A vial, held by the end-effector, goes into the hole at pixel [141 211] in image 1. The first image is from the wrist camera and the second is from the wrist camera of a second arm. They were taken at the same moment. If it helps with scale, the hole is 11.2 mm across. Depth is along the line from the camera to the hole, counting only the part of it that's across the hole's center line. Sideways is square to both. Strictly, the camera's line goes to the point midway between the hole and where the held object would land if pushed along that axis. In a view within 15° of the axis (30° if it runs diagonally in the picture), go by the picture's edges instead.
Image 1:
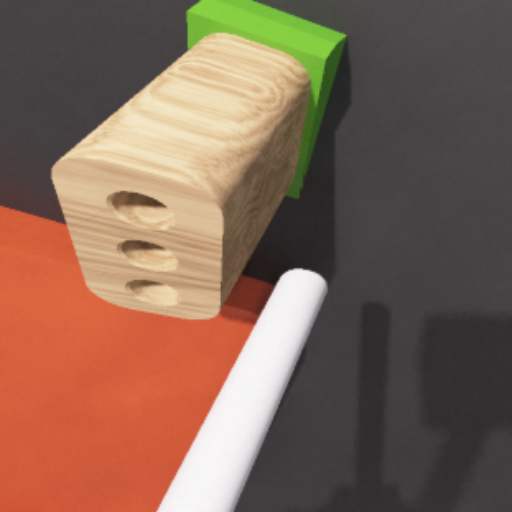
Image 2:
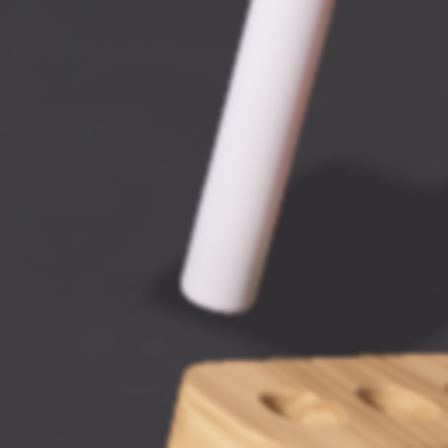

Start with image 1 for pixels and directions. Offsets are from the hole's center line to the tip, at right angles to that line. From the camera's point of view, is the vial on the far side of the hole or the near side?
The far side
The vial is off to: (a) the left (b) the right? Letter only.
b
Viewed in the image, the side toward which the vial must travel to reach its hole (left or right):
Left
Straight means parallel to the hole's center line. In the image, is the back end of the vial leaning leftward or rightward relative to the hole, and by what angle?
Leftward, 2°
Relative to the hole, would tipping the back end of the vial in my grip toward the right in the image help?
Yes
